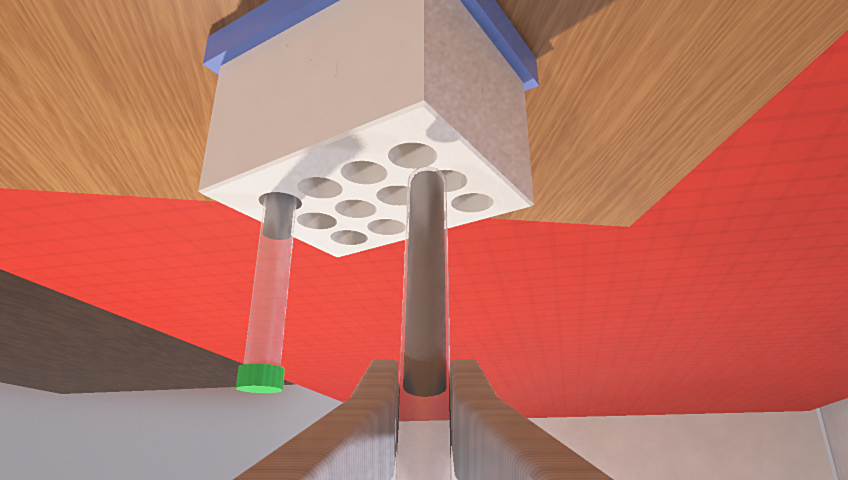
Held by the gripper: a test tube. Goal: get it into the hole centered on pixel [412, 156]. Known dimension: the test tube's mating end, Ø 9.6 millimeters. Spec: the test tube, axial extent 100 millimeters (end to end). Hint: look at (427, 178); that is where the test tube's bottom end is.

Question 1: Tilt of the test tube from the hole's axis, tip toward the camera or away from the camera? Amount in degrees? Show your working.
If it were straight, the test tube would be seen about 61° from end-on
It's seen about 45° from end-on
Its tail end leans 61 - 45 = 16° toward the camera, so its tip points away from the camera
Final answer: 16° away

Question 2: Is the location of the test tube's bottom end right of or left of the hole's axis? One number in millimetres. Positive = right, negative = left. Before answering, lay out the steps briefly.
Tip at (427, 178), hole at (412, 156)
Gap along the axis ≈ 9.2 mm
Pushed straight in, it lands at (427, 146)
Its miss has a component of 14.5 px right
Scale that way ≈ 3.9 px/mm
Offset = 14.5 / 3.9 = 3.7 mm
Final answer: 3.7

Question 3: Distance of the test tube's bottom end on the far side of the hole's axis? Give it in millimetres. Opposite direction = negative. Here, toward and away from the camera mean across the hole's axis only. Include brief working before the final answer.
Tip at (427, 178), hole at (412, 156)
Gap along the axis ≈ 9.2 mm
Pushed straight in, it lands at (427, 146)
Its miss has a component of 9.3 px toward the camera
Scale that way ≈ 2.09 px/mm
Offset = 9.3 / 2.09 = 4.4 mm
Final answer: -4.4

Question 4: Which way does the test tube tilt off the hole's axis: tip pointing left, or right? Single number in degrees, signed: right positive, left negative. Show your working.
Tip at (427, 178)
50 mm back along its center line: (425, 362)
If it were straight, that would be at (427, 385)
The difference has a component of 3.3 px left
At about 4.94 px/mm, that's 3.3 / 4.94 = 0.7 mm
Its tail end leans asin(0.7 / 50) = 1° that way, so its tip points right
Final answer: 1

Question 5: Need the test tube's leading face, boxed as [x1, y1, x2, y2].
[409, 166, 444, 191]

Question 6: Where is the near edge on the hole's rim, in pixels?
(412, 142)

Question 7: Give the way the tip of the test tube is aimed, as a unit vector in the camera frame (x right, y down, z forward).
[0.01, -0.77, 0.64]
